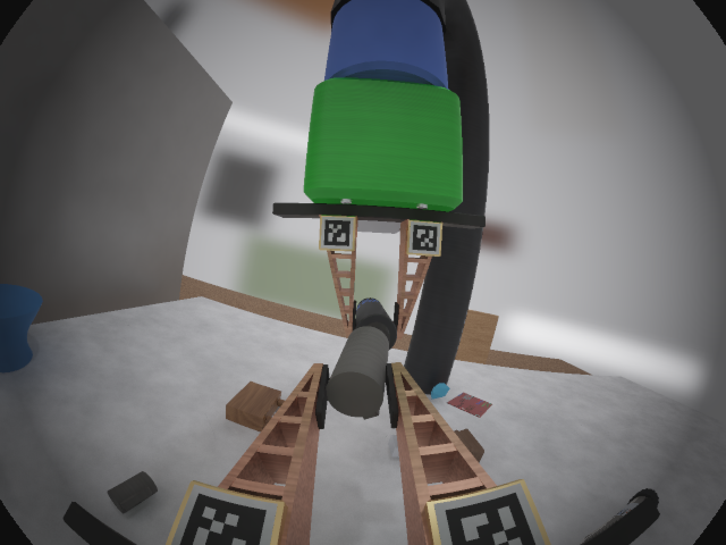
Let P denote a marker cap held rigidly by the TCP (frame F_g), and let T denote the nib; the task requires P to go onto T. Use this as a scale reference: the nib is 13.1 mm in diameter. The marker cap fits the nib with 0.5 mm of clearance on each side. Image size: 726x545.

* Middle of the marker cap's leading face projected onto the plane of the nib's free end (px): (366, 336)
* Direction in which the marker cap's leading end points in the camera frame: [0.14, -0.20, 0.97]
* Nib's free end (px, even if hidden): (378, 344)

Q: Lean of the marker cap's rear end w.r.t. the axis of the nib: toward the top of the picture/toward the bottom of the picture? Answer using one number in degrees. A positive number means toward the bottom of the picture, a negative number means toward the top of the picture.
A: 11

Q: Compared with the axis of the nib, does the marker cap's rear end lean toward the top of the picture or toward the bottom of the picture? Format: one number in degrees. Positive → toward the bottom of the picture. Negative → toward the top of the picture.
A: 11
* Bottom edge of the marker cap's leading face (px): (368, 363)
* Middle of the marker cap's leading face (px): (367, 345)
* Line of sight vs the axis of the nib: 16 deg
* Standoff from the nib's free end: 13 mm
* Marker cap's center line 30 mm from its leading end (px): (354, 393)

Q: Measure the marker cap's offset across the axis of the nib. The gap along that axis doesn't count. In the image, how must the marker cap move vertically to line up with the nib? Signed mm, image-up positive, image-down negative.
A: -3 mm

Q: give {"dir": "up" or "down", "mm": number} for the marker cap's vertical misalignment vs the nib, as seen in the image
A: {"dir": "up", "mm": 3}

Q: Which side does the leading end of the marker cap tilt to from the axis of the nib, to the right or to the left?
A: Right

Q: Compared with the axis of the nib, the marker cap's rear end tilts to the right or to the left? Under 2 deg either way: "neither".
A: Left
